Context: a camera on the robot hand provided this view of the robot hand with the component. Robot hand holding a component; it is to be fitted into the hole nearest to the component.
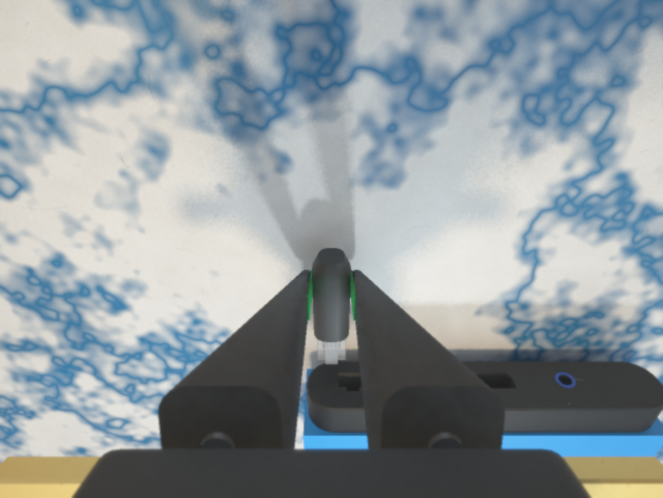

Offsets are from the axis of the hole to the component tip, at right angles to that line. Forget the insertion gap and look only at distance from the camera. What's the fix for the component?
Move it toward the camera.
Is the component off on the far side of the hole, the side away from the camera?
Yes
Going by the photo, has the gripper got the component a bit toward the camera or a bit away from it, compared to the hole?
A bit away from the camera, 5.5 mm.
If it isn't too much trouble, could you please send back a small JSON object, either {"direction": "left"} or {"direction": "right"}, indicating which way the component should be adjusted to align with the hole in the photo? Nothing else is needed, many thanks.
{"direction": "right"}
